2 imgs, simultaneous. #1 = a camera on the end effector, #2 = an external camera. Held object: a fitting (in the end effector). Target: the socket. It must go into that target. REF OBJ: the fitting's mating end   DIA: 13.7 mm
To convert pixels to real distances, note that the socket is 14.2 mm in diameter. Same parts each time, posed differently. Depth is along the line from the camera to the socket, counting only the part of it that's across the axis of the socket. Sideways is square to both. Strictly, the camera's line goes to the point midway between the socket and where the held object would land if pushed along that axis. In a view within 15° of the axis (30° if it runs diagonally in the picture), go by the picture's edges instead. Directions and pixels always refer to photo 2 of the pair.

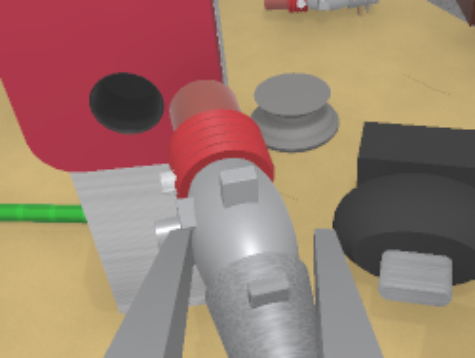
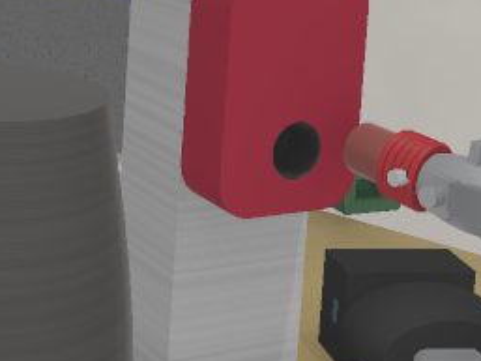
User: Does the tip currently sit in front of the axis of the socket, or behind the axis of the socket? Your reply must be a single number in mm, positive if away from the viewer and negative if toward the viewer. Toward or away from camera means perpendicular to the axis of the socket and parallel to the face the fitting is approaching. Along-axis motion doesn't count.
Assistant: 14
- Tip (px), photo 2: [360, 146]
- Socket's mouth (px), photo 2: [296, 150]

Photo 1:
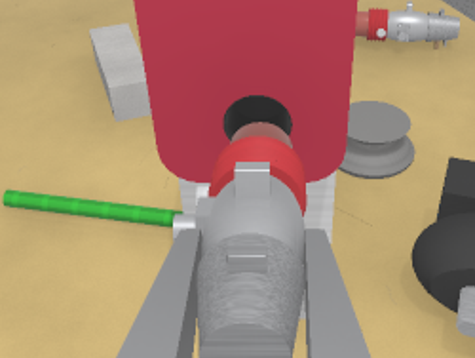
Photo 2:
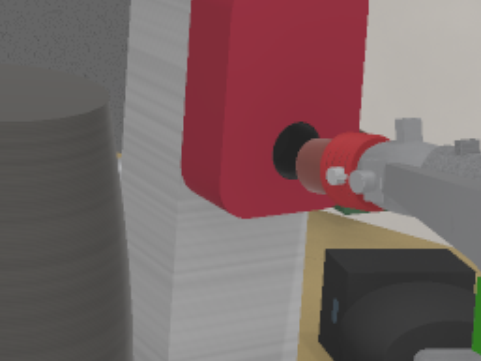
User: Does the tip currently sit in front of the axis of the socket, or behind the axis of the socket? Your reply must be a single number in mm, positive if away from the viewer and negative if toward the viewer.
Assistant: 2
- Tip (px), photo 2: [316, 165]
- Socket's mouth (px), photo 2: [296, 150]

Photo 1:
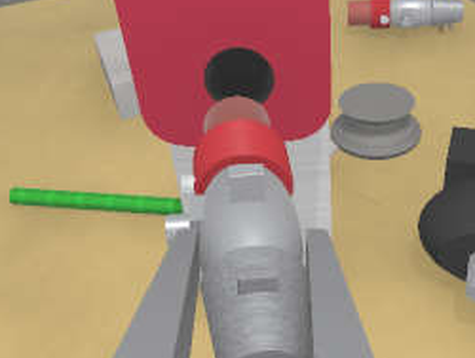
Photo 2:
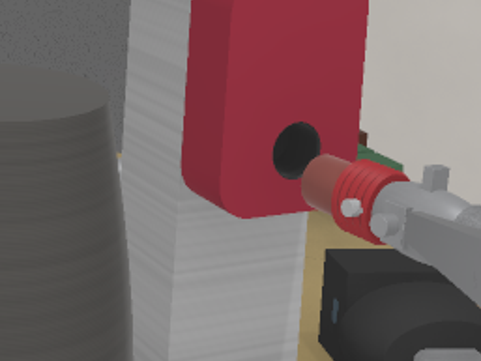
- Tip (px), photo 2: [320, 180]
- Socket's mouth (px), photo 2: [296, 150]

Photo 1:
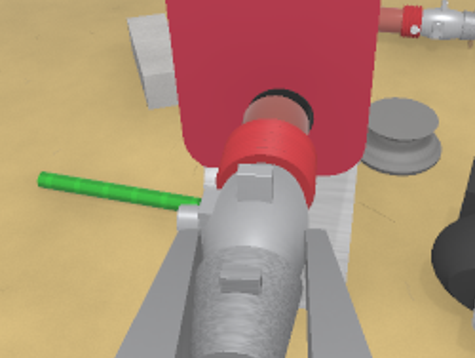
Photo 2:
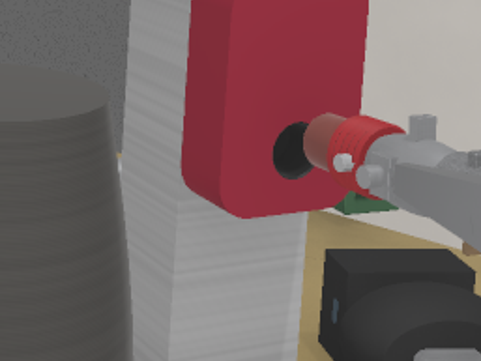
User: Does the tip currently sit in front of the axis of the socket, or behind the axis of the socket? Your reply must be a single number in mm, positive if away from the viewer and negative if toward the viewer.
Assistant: -2
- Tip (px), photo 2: [324, 140]
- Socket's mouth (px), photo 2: [296, 150]
